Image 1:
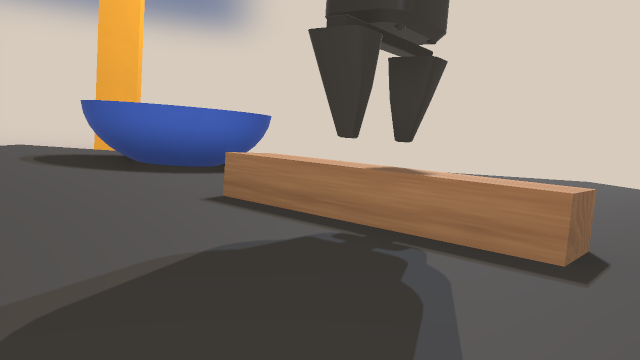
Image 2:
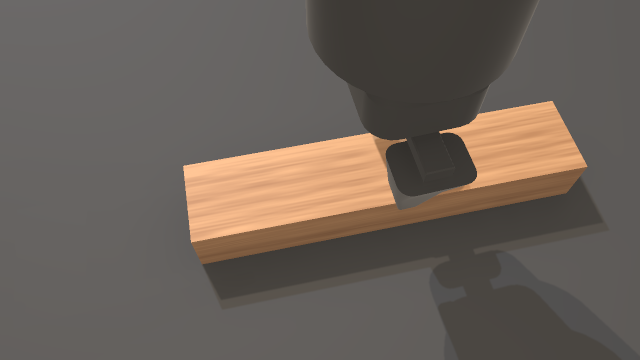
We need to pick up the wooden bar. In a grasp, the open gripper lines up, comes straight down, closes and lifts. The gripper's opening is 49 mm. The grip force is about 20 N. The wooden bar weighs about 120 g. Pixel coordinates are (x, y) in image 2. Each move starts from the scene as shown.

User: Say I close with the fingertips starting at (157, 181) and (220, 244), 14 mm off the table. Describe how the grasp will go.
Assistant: A finger hits the wooden bar on the way in.

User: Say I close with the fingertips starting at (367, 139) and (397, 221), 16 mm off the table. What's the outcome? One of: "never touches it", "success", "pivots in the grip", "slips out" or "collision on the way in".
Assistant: success

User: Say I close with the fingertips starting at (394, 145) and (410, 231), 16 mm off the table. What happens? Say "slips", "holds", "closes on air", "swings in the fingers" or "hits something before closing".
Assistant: hits something before closing

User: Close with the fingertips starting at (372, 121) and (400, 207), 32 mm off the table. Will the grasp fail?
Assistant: Yes

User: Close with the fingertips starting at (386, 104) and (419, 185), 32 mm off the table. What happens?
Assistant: The fingers miss it, and close on air.

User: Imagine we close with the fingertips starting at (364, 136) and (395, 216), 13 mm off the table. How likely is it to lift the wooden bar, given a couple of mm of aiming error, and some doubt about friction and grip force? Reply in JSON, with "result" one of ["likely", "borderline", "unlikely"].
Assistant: {"result": "borderline"}
